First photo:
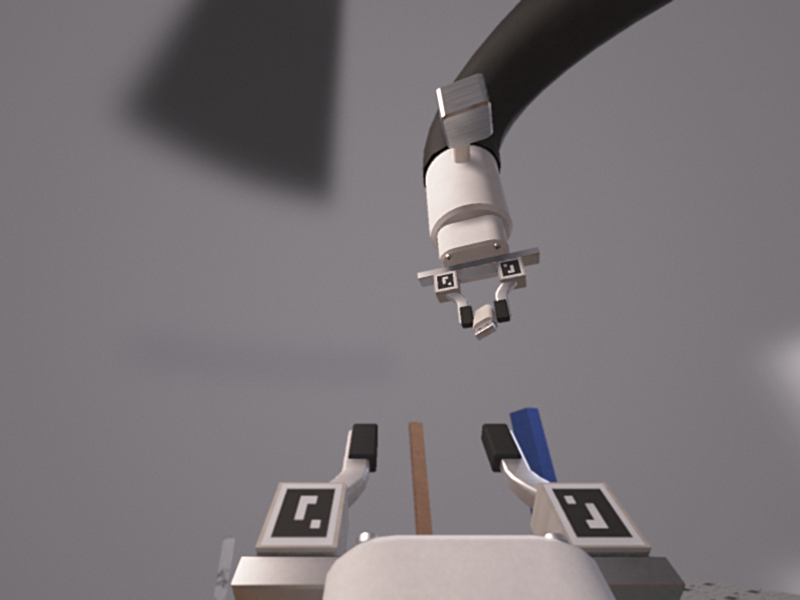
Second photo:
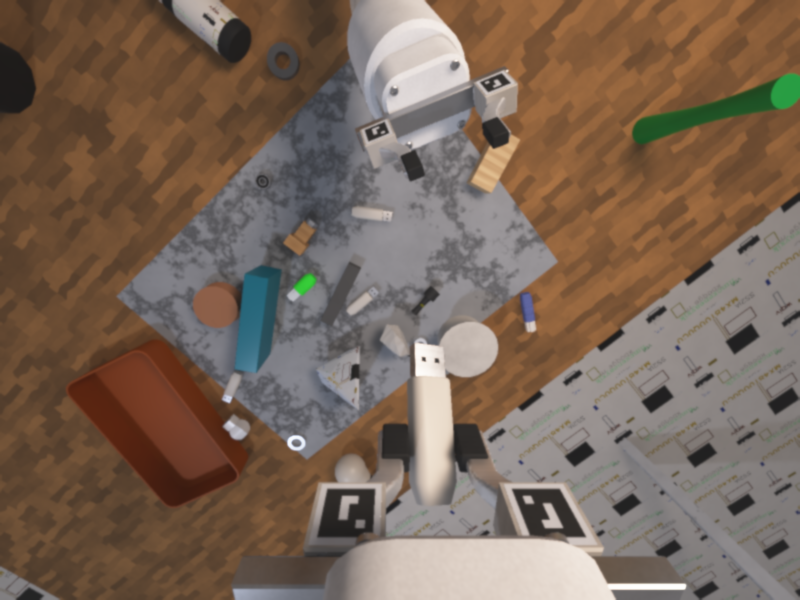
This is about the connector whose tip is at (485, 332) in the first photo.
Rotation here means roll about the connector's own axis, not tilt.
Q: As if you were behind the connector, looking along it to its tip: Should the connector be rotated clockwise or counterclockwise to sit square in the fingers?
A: counterclockwise
